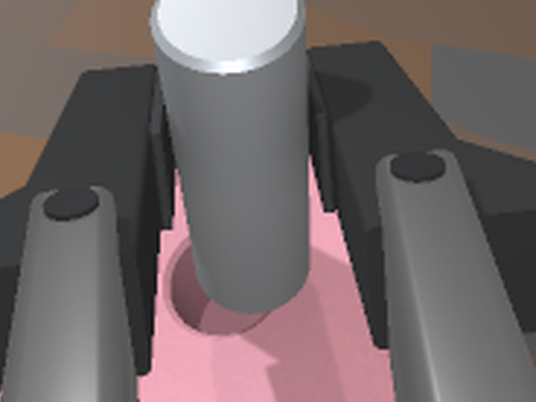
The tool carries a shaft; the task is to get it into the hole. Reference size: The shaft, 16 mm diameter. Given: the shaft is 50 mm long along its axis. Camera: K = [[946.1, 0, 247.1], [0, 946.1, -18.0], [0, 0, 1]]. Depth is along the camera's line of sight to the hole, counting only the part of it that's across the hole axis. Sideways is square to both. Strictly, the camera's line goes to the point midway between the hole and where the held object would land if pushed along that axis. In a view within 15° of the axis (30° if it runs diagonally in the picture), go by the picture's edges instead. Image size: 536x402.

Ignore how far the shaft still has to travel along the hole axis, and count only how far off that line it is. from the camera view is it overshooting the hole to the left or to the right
to the right

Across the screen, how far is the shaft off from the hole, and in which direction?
4.5 mm to the right

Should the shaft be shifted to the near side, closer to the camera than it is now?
No

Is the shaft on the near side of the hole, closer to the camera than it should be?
Yes

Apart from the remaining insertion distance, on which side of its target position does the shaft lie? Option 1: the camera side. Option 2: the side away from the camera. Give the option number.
1

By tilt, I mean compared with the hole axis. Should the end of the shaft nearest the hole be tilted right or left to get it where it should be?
right

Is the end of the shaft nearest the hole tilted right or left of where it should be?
left

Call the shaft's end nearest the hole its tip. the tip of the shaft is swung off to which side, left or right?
left
